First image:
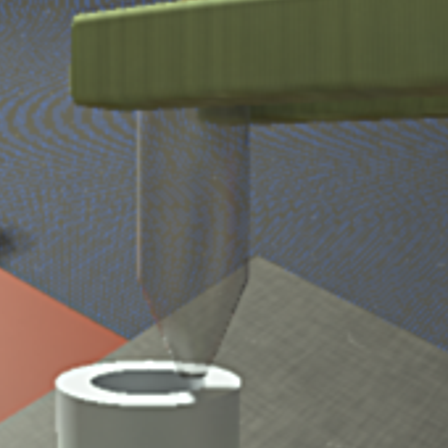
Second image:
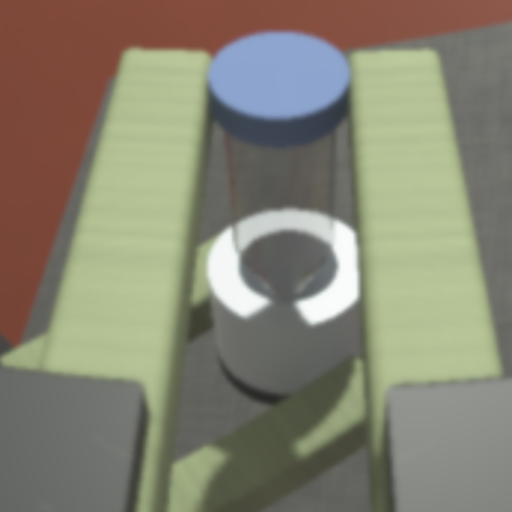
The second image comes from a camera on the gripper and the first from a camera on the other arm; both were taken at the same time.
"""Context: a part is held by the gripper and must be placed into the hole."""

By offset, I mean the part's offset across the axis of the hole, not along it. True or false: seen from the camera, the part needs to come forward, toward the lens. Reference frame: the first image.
False
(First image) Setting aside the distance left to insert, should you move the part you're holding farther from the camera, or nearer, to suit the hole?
Farther
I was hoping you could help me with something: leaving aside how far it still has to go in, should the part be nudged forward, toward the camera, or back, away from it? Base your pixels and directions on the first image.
back
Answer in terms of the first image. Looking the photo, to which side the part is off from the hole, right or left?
Right
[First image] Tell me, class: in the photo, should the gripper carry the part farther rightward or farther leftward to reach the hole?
It should carry it farther leftward.
